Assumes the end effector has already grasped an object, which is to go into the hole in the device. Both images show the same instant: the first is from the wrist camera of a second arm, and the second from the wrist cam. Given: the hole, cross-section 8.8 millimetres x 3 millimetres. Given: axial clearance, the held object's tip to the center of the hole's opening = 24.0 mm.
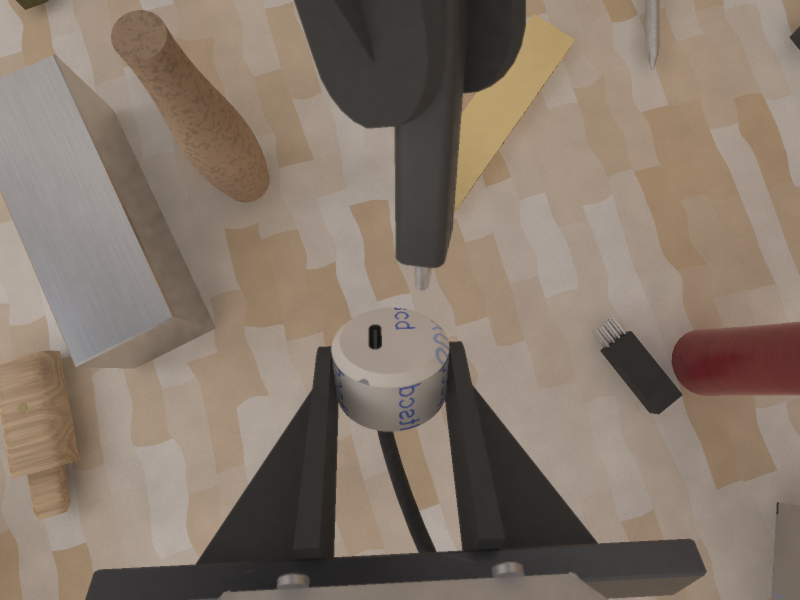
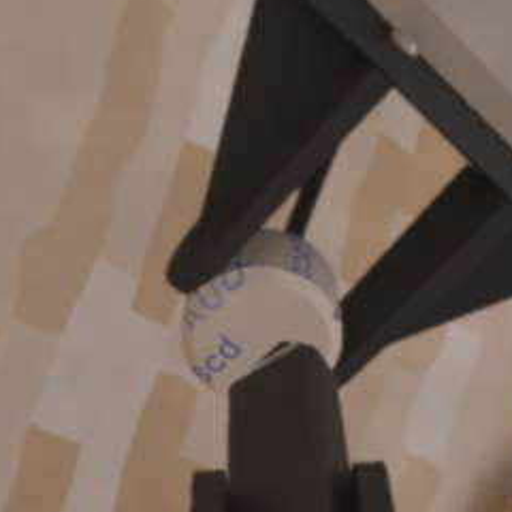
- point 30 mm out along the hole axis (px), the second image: [270, 471]
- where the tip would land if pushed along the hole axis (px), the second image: [281, 277]
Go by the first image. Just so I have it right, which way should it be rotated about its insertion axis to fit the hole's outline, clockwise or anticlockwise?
Anticlockwise
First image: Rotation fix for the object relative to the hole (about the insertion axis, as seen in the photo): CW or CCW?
CCW
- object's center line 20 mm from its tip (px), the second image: [285, 437]
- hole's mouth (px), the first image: [375, 336]
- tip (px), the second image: [280, 358]
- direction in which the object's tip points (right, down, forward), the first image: [0.00, 0.77, 0.64]
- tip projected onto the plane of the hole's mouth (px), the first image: [421, 372]
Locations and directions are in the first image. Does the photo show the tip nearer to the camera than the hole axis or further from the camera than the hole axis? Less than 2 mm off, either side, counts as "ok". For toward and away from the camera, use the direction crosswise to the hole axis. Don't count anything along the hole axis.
nearer
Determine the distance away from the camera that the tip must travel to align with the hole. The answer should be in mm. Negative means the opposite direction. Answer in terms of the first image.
11.8
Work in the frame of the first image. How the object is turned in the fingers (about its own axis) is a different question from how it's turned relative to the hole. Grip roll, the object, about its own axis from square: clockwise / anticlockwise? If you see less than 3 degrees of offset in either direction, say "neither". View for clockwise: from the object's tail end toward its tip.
anticlockwise
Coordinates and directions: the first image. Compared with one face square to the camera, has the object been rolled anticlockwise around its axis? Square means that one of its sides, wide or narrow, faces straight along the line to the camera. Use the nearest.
no
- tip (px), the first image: [424, 277]
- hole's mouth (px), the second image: [272, 359]
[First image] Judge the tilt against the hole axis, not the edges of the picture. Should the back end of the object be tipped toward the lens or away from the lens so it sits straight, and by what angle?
Away from the lens, 3°
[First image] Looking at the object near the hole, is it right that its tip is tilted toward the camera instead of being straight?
No
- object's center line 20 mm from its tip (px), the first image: [427, 175]
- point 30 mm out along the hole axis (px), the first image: [369, 217]
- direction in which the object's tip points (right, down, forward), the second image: [-0.05, -0.52, 0.86]
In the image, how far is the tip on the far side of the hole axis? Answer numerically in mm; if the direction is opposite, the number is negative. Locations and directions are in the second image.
-15.4
